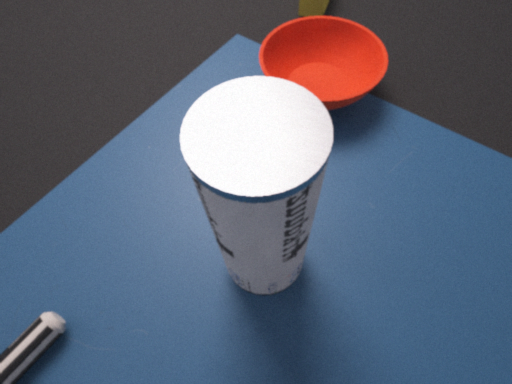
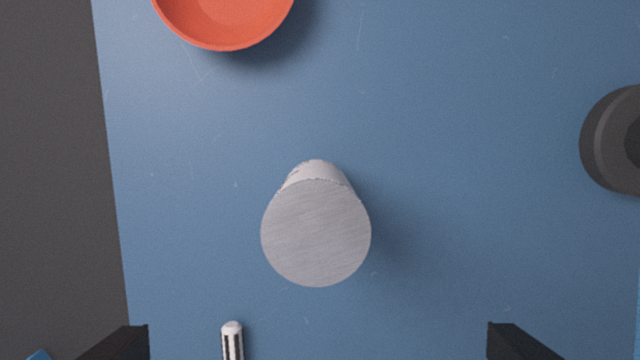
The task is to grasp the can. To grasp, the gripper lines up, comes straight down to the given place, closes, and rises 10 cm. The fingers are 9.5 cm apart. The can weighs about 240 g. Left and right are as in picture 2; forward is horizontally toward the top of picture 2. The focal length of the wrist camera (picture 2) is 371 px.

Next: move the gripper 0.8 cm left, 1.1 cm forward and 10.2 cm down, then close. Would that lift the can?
Yes

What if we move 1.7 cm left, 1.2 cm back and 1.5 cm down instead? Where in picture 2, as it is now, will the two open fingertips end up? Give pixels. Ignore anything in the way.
(118, 350) and (410, 348)

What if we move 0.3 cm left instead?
(137, 341) and (474, 338)

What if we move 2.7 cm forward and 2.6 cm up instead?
(85, 287) and (550, 284)

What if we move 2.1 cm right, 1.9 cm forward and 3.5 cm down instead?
(245, 241) and (502, 240)

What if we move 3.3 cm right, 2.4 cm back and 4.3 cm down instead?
(282, 338) and (516, 337)

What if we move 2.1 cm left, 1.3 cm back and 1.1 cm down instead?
(100, 359) and (402, 357)

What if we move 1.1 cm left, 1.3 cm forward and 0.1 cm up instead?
(107, 297) and (451, 295)
